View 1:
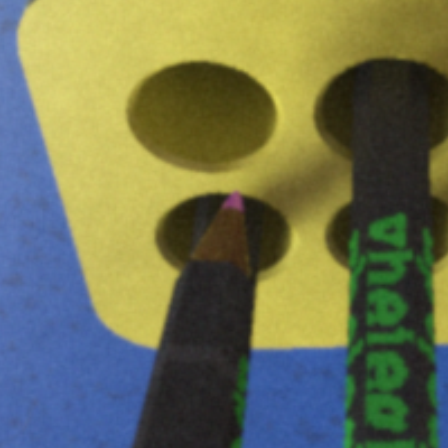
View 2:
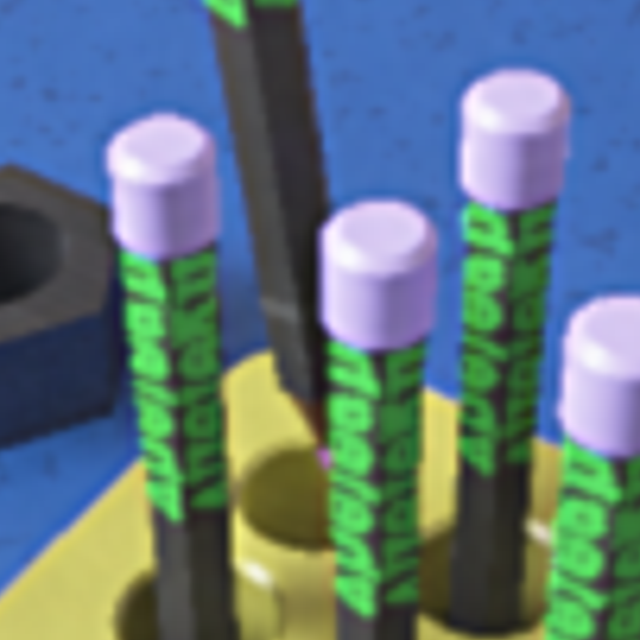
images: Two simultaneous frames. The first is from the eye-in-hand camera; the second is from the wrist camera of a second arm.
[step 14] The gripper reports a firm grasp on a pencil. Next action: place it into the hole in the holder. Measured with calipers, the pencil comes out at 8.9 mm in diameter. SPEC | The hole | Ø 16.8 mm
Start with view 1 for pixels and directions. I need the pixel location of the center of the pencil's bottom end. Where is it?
(236, 192)
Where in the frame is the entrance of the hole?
(205, 118)
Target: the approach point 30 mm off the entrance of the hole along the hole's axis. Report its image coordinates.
(176, 321)
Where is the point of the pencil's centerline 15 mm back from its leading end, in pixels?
(211, 299)
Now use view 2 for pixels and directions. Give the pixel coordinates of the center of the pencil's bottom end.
(331, 463)
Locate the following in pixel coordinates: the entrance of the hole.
(315, 492)
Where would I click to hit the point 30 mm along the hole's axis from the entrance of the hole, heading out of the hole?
(311, 286)
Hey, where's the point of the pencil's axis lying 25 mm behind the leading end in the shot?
(301, 282)
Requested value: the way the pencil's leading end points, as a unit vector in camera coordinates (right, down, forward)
[0.15, 0.74, 0.65]
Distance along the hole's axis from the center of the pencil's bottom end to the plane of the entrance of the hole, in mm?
9.3 mm
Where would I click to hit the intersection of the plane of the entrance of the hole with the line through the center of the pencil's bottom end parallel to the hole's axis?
(331, 523)
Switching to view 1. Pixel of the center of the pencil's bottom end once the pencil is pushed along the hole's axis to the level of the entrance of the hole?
(243, 136)
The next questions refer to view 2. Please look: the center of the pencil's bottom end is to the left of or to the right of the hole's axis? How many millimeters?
1.7 mm right
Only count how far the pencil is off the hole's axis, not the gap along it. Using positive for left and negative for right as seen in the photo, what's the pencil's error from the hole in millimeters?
-1.7 mm
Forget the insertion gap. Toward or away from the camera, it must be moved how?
Away from the camera
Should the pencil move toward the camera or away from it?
away
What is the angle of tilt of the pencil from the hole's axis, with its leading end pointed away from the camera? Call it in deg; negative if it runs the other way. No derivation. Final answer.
-1
